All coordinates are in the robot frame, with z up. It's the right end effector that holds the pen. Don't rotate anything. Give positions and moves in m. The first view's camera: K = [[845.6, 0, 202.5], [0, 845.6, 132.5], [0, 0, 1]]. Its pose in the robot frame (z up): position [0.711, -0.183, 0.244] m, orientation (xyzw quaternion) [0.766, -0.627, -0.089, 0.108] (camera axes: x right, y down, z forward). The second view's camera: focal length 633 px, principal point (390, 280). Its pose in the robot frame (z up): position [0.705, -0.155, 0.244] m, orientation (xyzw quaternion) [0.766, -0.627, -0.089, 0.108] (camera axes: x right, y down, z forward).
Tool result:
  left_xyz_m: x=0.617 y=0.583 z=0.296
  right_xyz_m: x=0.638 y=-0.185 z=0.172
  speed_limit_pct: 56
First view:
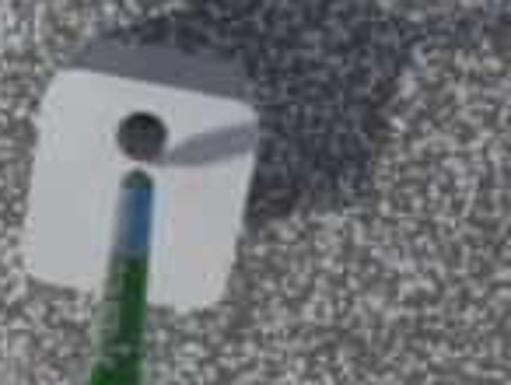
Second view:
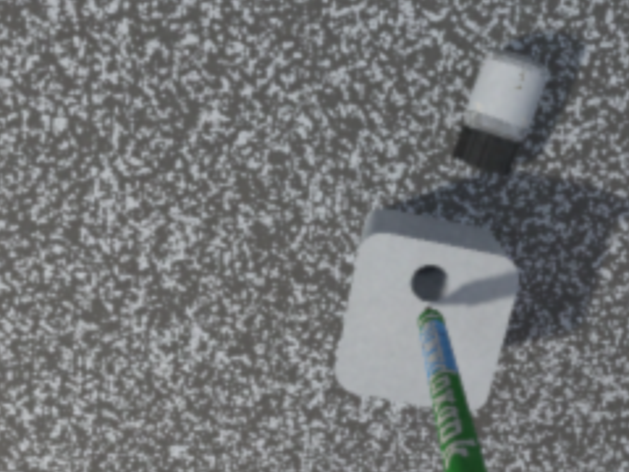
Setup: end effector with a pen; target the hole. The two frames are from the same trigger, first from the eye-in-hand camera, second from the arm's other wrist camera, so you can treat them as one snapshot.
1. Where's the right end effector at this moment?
x=0.638 y=-0.185 z=0.172

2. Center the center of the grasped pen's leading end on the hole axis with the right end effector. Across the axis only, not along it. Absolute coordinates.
x=0.645 y=-0.184 z=0.172

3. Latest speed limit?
56%
